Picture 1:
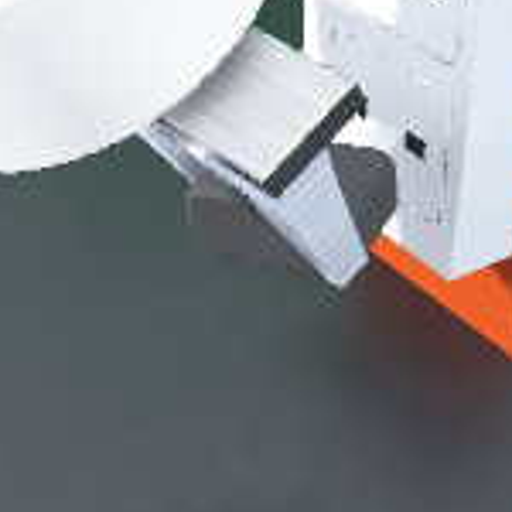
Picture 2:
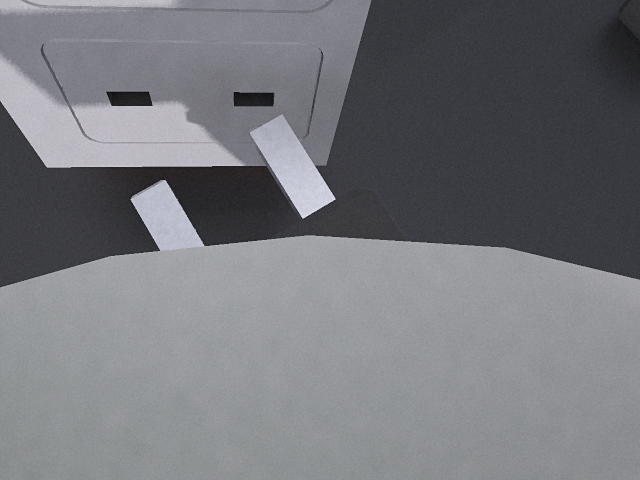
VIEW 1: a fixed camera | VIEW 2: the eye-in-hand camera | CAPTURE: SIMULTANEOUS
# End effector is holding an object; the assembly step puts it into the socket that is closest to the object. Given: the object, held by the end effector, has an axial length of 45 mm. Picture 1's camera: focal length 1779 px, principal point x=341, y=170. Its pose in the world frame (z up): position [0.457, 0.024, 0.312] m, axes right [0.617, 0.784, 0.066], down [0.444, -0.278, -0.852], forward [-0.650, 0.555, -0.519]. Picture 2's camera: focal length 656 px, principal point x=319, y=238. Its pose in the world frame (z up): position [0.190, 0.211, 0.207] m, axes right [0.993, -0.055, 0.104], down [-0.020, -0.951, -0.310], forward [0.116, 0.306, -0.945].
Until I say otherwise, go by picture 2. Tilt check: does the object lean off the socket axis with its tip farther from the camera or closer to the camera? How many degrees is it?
Closer, 4 degrees
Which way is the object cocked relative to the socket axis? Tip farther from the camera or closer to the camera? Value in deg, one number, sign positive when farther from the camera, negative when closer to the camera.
-4
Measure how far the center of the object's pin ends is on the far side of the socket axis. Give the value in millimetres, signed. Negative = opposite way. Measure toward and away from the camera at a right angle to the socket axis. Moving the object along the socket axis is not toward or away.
-6
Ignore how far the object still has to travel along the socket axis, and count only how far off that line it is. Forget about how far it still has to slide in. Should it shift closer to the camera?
No
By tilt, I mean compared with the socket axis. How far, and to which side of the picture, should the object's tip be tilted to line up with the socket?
30° to the right
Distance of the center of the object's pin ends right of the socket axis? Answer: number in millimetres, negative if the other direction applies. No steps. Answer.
3
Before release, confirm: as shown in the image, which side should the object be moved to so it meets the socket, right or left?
Left
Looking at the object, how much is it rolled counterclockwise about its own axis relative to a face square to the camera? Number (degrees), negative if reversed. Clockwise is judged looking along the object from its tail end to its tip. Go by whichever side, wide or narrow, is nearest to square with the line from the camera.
-3
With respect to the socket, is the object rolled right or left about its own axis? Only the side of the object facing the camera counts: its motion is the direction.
Left
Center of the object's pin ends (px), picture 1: x=348, y=126
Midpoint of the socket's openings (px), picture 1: x=385, y=125
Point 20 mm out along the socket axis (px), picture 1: x=319, y=148
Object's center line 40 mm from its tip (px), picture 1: x=278, y=221
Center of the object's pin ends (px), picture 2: x=207, y=157
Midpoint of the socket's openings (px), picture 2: x=192, y=99
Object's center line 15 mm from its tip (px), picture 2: x=253, y=233
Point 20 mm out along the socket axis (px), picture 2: x=192, y=202
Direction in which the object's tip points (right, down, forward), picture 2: [-0.52, -0.84, 0.13]
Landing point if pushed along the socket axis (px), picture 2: x=207, y=82
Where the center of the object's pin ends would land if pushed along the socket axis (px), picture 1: x=395, y=110
